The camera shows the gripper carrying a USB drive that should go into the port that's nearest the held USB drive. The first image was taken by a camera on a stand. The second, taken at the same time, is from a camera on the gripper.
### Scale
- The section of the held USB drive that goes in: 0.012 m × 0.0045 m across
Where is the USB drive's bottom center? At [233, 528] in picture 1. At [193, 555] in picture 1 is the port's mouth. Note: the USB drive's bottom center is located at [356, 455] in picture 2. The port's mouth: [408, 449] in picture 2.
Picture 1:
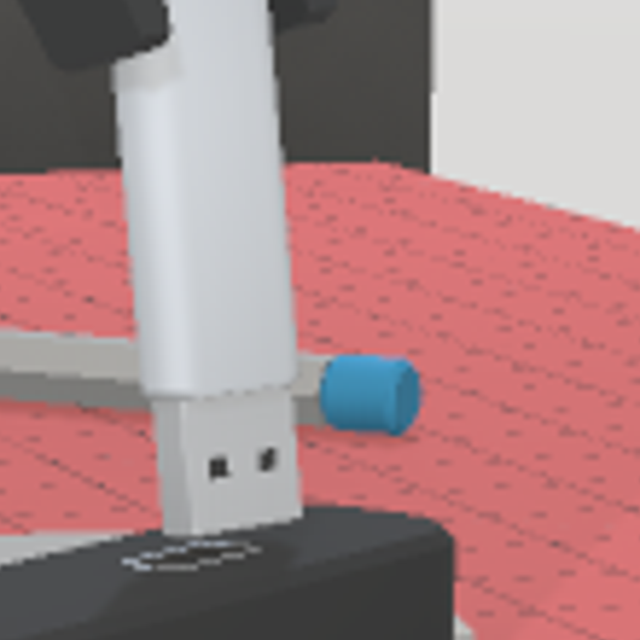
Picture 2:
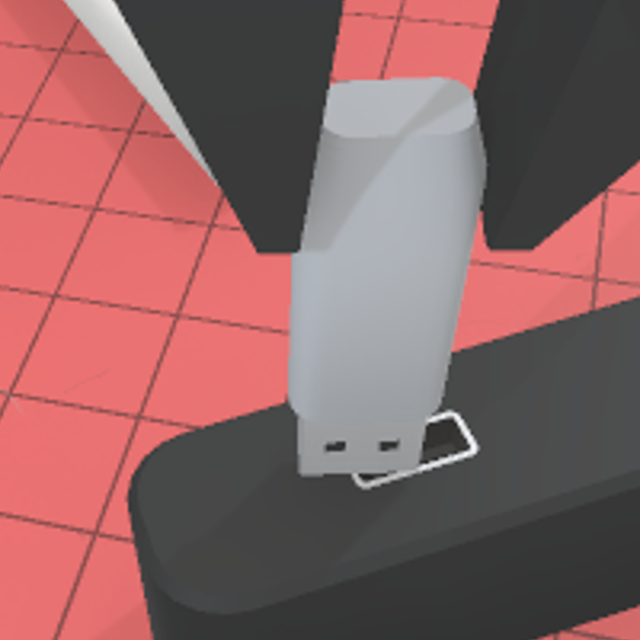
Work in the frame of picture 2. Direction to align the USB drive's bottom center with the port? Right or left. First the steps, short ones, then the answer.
Bottom at [356, 455], port at [408, 449]
Gap along the axis ≈ 1.6 mm
Pushed straight in, it lands at [356, 464]
Its miss has a component of 51.3 px left
Scale that way ≈ 9.75 px/mm
Offset = 51.3 / 9.75 = 5.3 mm
Answer: Right

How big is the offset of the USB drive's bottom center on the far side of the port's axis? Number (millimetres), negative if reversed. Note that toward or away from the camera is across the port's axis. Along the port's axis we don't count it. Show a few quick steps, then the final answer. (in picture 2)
Picture 2: bottom at [356, 455], port at [408, 449]
Picture 1: bottom at [233, 528], port at [193, 555]
Let g be the gap along the axis, d the offset away from picture 2's camera, and s the offset to the right in picture 2
s ≈ -5.3 mm
In picture 2 it looks -1.1 mm out along the axis: 0.59 g + 0.8 d + 0.02 s = -1.1
In picture 1 it looks 2.4 mm out along the axis: 0.98 g - 0.16 d - 0.09 s = 2.4
Solving: g = 1.6 mm, d = -2.4 mm
Answer: -2.4

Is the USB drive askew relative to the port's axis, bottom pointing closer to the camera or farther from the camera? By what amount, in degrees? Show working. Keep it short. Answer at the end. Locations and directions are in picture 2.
Bottom at [356, 455]
50 mm back along its center line: [395, 114]
If it were straight, that would be at [365, 67]
The difference has a component of 43.1 px closer to the camera
At about 8.47 px/mm, that's 43.1 / 8.47 = 5.1 mm
Its tail end leans asin(5.1 / 50) = 6° that way, so its bottom points farther from the camera
Answer: 6 degrees farther

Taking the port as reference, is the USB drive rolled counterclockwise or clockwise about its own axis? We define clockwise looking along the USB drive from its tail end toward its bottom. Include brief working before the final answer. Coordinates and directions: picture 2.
Across its bottom, its midline runs from [298, 456] to [415, 453]
Matched to the port, that would run from [302, 472] to [411, 438]
So it's rolled about 17° clockwise
Answer: Clockwise

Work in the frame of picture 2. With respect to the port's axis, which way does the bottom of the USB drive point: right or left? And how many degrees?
3 degrees left

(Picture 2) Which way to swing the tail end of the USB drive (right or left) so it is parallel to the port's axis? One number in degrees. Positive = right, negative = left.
-3
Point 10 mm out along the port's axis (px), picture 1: [193, 440]
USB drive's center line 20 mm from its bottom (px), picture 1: [213, 297]
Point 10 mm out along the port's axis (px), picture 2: [412, 389]
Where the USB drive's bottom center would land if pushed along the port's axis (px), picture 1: [233, 546]

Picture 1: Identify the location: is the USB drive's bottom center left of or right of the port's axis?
Right

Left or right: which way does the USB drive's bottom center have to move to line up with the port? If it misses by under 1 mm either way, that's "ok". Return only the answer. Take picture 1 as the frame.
Left

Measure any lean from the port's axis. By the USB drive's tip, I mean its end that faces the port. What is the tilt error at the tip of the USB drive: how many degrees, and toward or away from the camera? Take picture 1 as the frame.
4° toward the camera

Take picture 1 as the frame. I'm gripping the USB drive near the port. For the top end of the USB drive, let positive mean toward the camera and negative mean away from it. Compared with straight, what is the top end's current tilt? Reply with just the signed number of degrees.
-4
